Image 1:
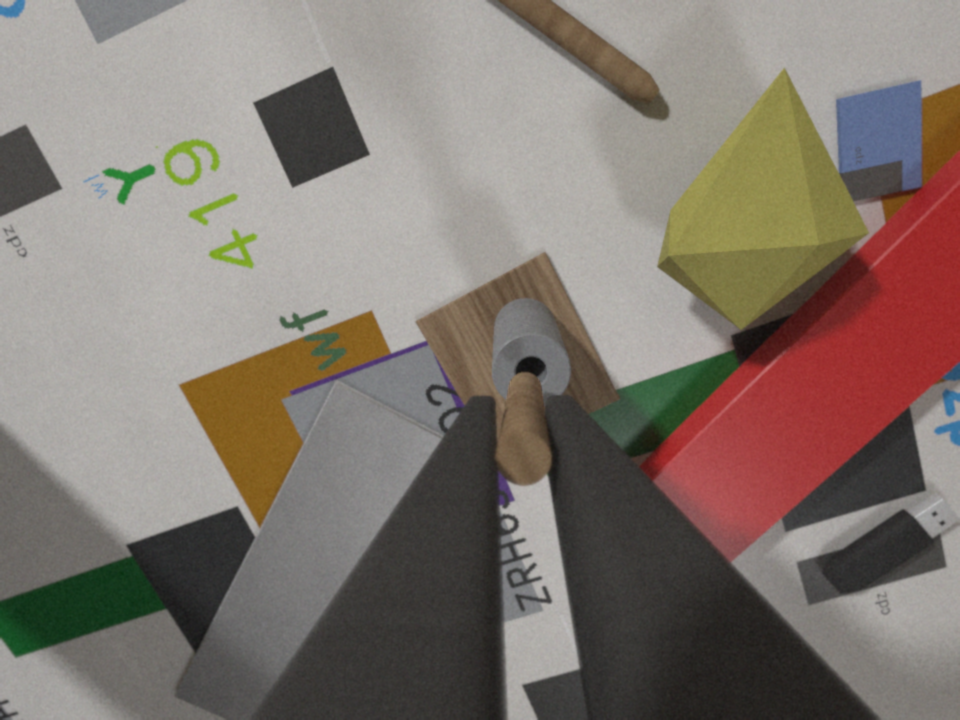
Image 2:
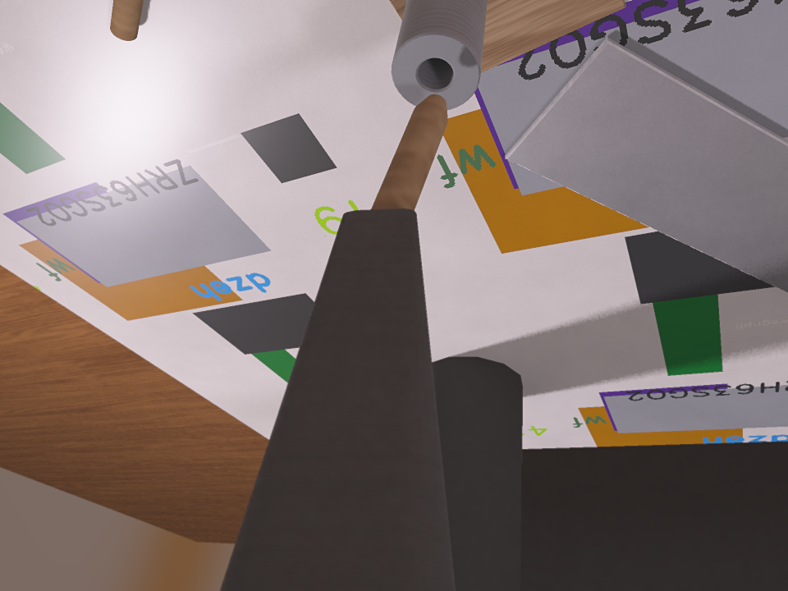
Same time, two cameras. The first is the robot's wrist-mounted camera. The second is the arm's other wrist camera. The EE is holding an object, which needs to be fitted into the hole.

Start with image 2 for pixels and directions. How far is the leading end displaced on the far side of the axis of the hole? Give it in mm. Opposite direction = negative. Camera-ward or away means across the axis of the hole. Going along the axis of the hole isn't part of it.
2
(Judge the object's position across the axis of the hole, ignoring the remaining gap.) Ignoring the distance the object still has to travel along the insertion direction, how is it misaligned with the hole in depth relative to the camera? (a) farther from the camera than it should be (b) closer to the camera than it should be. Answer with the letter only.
a
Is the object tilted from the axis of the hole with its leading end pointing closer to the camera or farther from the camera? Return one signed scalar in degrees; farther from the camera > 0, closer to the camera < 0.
-4
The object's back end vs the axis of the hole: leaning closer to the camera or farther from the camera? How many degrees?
4° farther
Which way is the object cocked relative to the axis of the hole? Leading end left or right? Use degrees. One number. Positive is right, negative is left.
9
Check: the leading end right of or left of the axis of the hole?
right
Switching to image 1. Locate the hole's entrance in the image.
(531,372)
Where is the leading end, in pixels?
(525,385)
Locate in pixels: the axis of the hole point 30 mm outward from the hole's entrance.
(537,414)
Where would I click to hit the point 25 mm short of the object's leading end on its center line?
(524,405)
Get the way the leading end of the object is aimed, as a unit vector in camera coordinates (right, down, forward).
[0.08, -0.13, 0.99]
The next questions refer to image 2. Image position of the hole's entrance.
(435,75)
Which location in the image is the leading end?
(436,103)
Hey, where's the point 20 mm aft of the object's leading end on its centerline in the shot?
(412,162)
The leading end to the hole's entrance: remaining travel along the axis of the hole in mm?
8 mm
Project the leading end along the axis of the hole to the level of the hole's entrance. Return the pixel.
(439,82)
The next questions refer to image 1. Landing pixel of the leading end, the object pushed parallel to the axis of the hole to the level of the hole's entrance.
(524,375)
